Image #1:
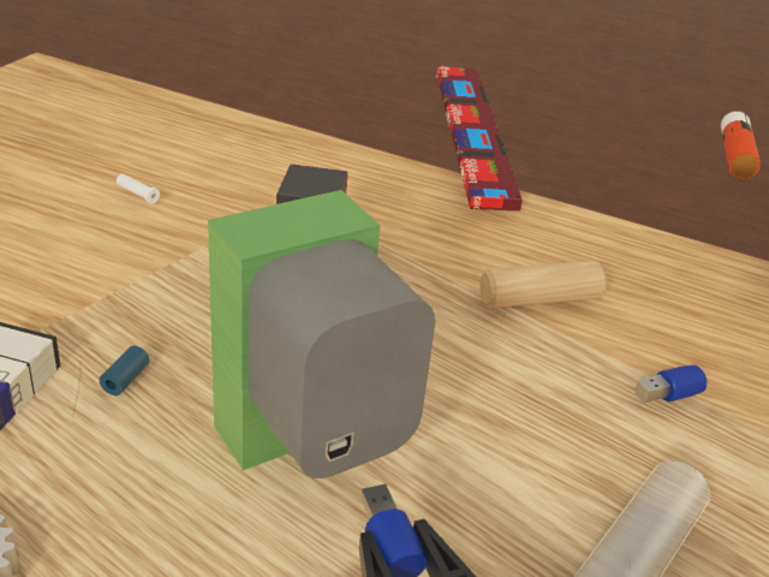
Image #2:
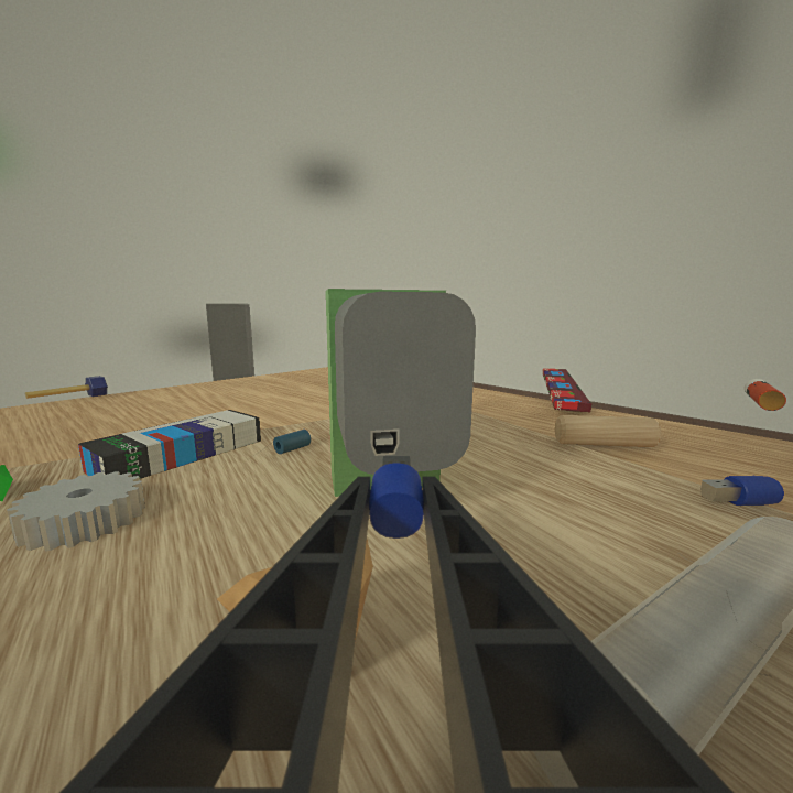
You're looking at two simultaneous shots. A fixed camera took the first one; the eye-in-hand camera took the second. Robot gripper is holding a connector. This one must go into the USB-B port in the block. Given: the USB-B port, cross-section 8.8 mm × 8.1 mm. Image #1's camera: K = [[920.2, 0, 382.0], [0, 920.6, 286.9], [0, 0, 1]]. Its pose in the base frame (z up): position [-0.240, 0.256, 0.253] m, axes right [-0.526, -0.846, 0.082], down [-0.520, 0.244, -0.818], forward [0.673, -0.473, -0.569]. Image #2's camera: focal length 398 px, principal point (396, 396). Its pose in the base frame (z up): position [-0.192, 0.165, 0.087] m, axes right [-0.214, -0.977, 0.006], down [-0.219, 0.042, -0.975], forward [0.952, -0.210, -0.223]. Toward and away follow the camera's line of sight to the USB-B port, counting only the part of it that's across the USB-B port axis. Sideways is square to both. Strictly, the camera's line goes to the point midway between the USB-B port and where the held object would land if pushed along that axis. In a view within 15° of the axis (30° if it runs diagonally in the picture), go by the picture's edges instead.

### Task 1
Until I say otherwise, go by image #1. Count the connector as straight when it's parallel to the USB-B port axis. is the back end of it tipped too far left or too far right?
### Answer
left

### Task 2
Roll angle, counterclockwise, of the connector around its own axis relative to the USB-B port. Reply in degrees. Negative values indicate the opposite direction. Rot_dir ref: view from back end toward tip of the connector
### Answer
0

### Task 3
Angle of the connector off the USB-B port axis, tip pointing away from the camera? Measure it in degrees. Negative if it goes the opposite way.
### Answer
6

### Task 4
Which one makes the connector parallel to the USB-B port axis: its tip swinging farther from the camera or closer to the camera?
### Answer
closer
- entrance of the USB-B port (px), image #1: (339, 447)
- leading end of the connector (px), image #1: (372, 493)
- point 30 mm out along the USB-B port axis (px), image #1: (388, 510)
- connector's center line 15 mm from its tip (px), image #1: (388, 530)
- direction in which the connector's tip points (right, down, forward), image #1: [-0.33, -0.55, 0.76]
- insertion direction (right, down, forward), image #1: [-0.53, -0.52, 0.67]
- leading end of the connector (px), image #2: (396, 466)
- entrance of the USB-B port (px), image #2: (385, 442)
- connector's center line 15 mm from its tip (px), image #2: (396, 488)
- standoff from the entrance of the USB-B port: 22 mm
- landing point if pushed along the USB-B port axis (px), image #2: (383, 443)
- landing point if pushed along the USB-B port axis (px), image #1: (337, 448)

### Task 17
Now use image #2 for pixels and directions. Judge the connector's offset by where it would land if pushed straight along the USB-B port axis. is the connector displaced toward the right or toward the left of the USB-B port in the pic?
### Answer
toward the left

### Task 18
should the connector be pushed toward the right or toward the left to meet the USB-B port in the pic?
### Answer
toward the right
